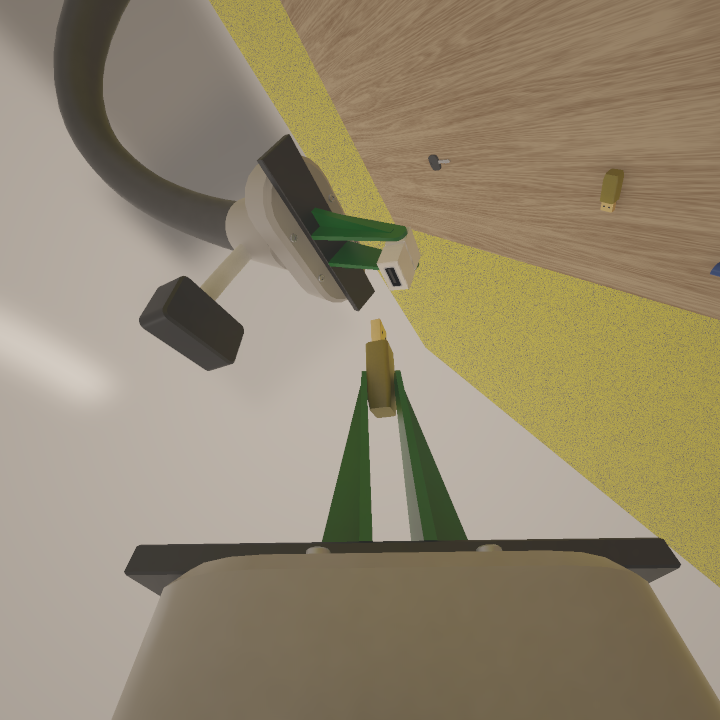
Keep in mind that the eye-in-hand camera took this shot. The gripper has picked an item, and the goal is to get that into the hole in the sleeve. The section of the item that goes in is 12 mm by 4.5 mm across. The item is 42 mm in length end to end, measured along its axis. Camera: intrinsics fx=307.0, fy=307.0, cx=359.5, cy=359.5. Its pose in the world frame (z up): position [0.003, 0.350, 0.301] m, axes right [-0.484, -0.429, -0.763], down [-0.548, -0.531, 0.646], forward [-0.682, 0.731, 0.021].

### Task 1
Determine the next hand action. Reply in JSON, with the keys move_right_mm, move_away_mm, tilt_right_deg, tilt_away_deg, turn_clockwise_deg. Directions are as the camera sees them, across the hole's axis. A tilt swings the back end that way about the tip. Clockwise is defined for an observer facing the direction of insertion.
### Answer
{"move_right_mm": -1.7, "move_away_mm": -1.5, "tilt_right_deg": -19, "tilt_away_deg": 4, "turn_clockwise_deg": -8}
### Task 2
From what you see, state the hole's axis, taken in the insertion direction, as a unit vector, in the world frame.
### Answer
[0.00, 0.63, -0.77]
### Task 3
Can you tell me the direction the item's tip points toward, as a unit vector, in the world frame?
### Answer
[0.15, 0.82, -0.55]
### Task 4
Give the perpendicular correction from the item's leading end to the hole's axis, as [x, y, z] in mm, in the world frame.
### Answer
[2.2, 0.3, 0.2]
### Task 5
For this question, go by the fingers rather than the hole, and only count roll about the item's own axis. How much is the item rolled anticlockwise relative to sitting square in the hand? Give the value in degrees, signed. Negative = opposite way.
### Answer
17
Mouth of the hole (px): (393, 277)
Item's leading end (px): (378, 326)
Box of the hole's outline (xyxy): [384, 267, 401, 286]
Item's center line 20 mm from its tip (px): (380, 363)
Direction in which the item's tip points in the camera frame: [-0.01, -0.87, 0.49]
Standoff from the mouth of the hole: 30 mm
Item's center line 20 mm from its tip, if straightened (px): (365, 362)
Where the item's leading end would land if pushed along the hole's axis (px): (395, 280)
